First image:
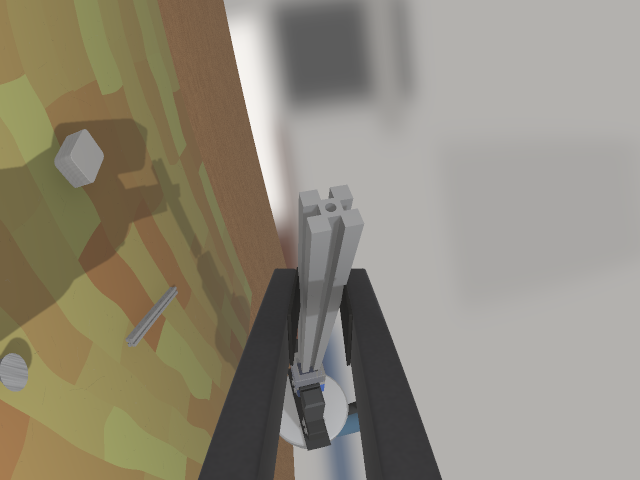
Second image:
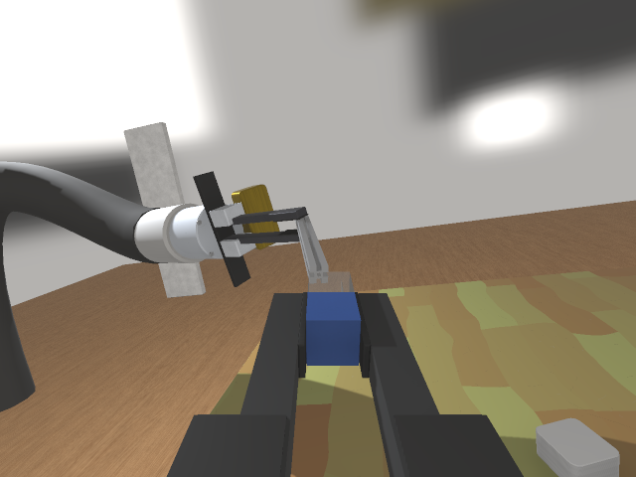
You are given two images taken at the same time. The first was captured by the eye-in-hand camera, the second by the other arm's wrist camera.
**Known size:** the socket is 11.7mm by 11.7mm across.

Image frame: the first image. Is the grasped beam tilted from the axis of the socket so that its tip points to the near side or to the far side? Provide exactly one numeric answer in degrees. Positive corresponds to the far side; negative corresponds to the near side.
+7

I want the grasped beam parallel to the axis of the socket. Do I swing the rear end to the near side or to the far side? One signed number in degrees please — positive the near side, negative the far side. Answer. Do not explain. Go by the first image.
-7
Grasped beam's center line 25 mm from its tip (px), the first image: (310, 352)

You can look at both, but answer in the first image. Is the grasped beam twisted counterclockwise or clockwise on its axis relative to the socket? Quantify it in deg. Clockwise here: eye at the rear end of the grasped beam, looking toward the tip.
Counterclockwise, 1 degree

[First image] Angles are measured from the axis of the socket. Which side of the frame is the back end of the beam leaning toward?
Right

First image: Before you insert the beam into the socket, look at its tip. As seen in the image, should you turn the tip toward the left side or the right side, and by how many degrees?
The right side, 2 degrees
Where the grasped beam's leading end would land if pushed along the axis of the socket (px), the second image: (319, 289)

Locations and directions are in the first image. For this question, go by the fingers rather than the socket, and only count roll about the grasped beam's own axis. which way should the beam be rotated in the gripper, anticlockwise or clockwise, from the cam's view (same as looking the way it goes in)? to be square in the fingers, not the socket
clockwise

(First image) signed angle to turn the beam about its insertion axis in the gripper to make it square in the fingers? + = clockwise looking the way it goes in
+15°
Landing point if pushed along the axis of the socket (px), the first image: (309, 371)
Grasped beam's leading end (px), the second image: (319, 274)

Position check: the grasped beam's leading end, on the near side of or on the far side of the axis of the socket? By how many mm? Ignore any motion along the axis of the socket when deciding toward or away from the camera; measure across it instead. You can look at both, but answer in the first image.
Near side, 5 mm

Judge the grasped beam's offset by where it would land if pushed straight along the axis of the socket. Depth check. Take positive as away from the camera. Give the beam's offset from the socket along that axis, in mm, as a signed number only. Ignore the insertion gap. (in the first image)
-5
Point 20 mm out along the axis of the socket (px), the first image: (306, 353)
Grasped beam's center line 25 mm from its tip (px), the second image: (313, 257)
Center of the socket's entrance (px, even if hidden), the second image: (329, 289)
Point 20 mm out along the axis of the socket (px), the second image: (327, 272)
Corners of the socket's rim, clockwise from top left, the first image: (295, 358), (313, 354), (318, 370), (299, 375)
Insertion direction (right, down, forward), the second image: [0.00, 0.31, -0.95]
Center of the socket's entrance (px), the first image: (306, 364)
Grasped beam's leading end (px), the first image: (308, 362)

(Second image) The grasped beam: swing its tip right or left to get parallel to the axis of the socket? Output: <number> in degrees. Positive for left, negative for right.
+7

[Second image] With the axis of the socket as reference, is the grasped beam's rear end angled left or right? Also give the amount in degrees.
Left, 7 degrees
